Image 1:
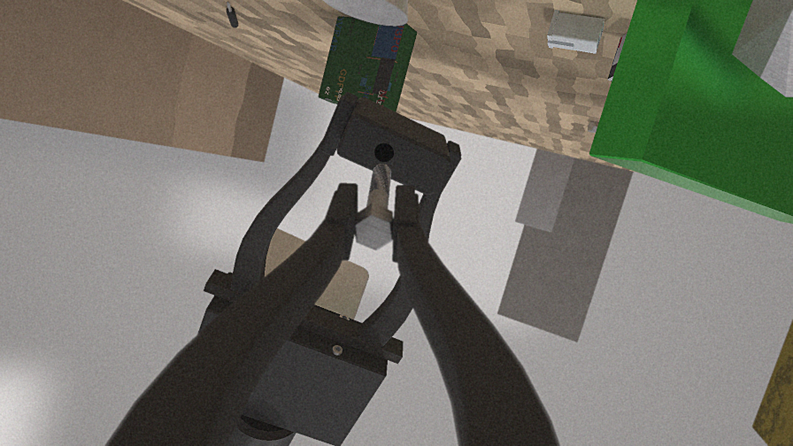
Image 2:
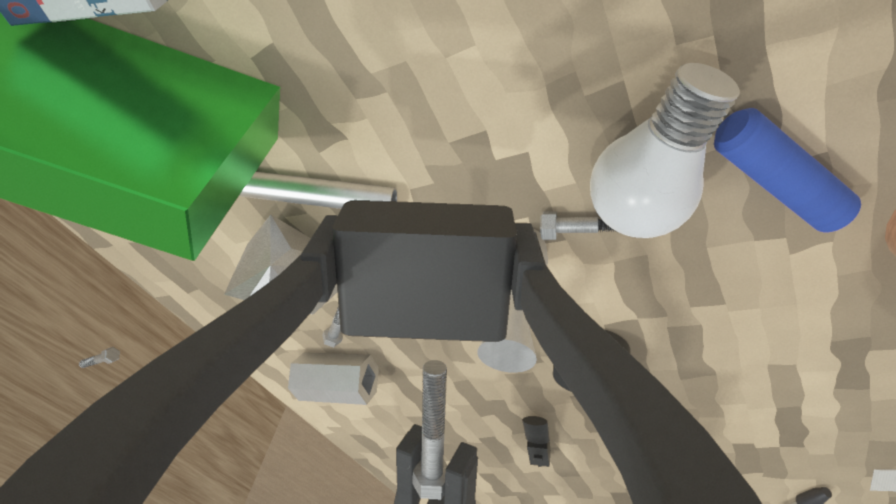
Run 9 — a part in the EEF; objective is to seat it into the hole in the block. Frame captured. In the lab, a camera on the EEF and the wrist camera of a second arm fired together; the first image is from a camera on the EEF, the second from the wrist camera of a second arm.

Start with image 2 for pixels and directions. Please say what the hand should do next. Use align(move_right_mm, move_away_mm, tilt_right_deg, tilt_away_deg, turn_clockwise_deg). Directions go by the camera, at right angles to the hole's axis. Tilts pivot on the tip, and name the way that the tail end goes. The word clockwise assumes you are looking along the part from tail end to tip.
align(1.0, 2.3, 0, 0, 0)
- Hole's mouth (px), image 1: (384,152)
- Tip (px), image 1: (382,171)
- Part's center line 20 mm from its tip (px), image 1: (378,197)
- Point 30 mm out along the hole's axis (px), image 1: (379,186)
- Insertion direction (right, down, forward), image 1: [0.02, -0.45, 0.89]
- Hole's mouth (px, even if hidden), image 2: (440,321)
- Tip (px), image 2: (434,367)
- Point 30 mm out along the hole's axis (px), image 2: (437,417)
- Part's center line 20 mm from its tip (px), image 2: (433,428)
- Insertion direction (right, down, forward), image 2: [0.03, -0.88, -0.47]
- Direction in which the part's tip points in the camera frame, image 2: [0.03, -0.88, -0.47]
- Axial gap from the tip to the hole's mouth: 12 mm
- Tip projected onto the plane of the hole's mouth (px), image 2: (435,327)
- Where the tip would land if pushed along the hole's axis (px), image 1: (383,159)
